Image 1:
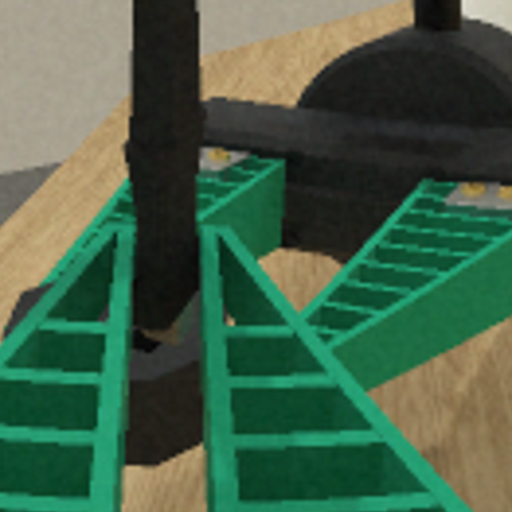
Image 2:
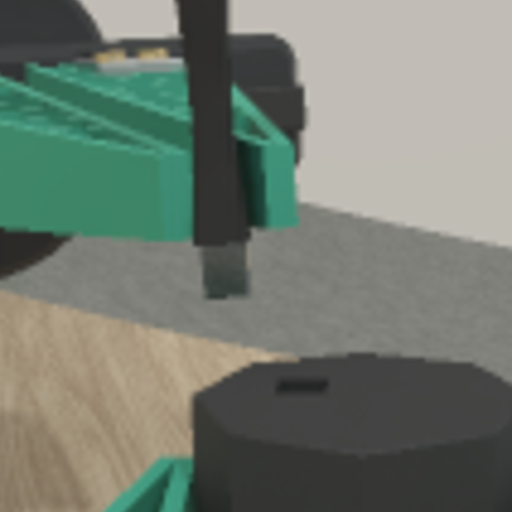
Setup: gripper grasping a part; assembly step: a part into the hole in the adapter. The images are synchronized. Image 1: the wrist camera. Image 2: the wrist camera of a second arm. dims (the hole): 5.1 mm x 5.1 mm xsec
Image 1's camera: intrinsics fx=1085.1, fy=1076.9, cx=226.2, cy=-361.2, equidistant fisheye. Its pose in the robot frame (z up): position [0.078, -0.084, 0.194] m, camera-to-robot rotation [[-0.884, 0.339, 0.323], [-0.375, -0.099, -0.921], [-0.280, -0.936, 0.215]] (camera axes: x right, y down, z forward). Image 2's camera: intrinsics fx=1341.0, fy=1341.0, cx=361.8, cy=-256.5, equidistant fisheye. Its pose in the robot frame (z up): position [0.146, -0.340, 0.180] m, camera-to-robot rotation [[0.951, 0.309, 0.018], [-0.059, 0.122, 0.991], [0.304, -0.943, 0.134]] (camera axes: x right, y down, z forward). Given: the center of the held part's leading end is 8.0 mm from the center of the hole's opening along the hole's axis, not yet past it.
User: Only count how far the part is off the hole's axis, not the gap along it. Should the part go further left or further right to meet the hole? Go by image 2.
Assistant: right

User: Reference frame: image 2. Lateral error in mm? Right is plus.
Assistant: -7.5 mm

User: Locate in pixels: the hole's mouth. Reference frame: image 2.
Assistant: [302, 386]

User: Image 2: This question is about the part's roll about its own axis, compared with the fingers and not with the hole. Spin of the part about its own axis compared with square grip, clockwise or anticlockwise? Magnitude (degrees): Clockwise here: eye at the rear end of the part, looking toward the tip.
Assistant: Can't tell exactly from this view: probably between 33 degrees clockwise and 9 degrees anticlockwise. A closer look or another angle would help.

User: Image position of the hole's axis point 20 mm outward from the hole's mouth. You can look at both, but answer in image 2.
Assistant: [301, 198]

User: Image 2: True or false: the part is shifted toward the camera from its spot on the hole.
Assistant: False

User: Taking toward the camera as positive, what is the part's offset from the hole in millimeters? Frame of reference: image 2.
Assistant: -7.4 mm

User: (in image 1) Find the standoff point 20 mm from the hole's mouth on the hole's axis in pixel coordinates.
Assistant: [135, 222]

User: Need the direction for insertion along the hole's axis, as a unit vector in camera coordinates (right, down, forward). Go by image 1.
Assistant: [0.02, 1.00, -0.06]

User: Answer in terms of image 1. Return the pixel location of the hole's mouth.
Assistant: [142, 340]

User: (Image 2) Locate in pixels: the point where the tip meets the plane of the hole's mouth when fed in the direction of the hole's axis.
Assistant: [229, 366]

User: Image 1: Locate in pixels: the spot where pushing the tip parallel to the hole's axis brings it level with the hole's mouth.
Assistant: [170, 378]

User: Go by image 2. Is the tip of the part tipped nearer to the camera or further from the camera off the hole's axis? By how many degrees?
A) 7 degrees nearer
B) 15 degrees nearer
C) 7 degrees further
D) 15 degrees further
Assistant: A

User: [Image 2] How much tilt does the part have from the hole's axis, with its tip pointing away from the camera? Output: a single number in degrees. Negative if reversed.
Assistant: -7

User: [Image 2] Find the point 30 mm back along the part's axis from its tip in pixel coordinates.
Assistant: [204, 20]

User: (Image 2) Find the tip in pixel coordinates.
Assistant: [228, 295]

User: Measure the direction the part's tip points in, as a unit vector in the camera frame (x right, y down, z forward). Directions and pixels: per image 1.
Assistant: [-0.02, 1.00, 0.09]

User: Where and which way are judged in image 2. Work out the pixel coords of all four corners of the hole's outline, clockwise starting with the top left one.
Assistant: [278, 378], [327, 379], [326, 393], [275, 393]

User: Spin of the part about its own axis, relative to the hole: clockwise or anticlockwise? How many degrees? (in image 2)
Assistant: Can't tell exactly from this view: probably between 22 degrees clockwise and 20 degrees anticlockwise. I'd look again from closer, or from another side.

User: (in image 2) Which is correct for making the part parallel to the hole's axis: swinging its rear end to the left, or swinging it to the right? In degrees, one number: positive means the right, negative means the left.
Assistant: 5

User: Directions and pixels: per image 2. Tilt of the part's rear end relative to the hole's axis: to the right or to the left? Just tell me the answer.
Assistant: Left

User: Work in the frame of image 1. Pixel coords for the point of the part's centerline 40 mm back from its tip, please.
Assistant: [166, 74]

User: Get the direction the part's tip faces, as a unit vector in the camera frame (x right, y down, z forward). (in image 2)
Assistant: [0.10, 0.95, -0.29]

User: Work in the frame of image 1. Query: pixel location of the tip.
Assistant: [168, 331]

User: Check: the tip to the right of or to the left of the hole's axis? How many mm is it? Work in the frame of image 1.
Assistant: Right, 3.5 mm

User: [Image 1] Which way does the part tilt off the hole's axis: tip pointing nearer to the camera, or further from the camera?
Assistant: Further

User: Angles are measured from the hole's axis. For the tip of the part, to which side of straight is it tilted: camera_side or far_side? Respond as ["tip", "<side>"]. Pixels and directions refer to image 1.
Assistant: ["tip", "far_side"]
